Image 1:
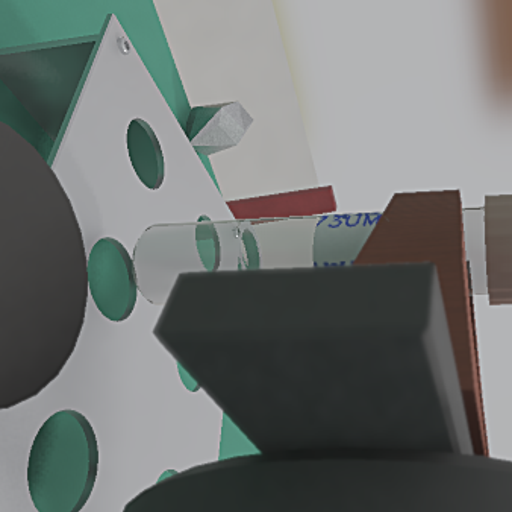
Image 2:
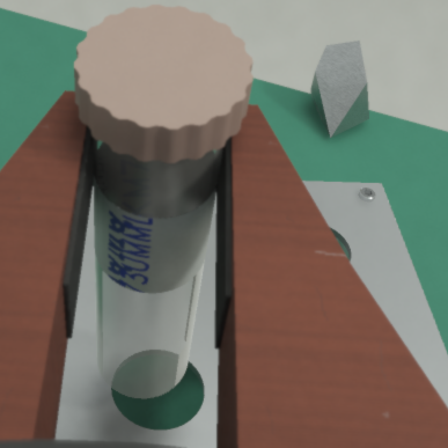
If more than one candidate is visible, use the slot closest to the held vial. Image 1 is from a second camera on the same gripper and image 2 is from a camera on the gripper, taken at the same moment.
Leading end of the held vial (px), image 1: (156, 264)
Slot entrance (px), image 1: (114, 279)
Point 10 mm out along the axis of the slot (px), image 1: (161, 271)
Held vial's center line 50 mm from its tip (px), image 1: (397, 254)
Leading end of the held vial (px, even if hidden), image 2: (142, 357)
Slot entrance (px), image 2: (158, 388)
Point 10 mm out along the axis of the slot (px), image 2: (162, 355)
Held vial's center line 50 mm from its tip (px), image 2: (155, 186)
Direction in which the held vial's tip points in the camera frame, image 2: [-0.06, 0.66, 0.75]
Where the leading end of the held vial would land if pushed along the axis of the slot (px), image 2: (138, 392)
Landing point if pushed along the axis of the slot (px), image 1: (102, 273)
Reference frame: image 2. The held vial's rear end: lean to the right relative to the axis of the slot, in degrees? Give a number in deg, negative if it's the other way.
-1.0
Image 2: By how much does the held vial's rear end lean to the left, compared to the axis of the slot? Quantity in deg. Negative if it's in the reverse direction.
1.0
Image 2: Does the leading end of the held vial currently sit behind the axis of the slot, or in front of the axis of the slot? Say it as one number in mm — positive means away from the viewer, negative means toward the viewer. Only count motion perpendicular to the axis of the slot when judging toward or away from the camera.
-2
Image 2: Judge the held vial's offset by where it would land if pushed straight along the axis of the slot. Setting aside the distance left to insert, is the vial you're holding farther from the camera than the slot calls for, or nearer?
Nearer
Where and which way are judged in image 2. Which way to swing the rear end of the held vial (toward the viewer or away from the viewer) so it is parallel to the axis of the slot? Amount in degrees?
Away, 10.2 deg
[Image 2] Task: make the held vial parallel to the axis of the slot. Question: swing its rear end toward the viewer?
No
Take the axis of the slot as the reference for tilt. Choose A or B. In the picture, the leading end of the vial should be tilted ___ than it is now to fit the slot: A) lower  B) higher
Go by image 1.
A
